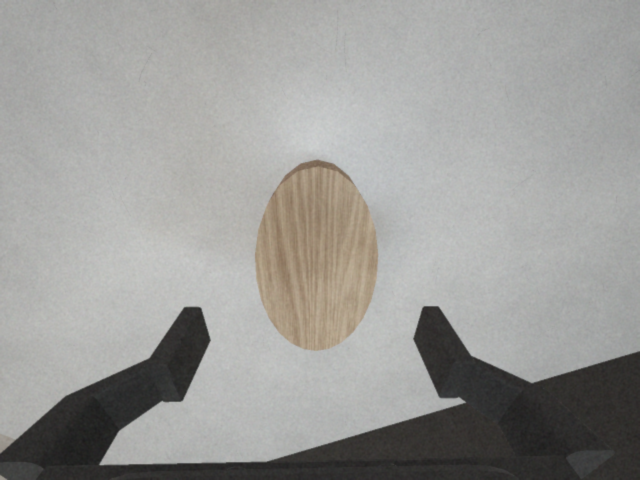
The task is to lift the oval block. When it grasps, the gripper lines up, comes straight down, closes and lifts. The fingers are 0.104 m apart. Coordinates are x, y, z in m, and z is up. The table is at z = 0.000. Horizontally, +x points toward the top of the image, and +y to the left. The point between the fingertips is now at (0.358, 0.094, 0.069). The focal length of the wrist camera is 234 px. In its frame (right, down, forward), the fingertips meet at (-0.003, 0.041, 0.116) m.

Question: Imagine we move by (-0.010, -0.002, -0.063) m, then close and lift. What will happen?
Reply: It's held firmly, and lifts cleanly.

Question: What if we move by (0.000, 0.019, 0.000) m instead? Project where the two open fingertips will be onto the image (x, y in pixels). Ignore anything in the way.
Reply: (168, 324) and (380, 323)

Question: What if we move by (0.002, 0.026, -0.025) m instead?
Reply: (177, 289) and (356, 289)
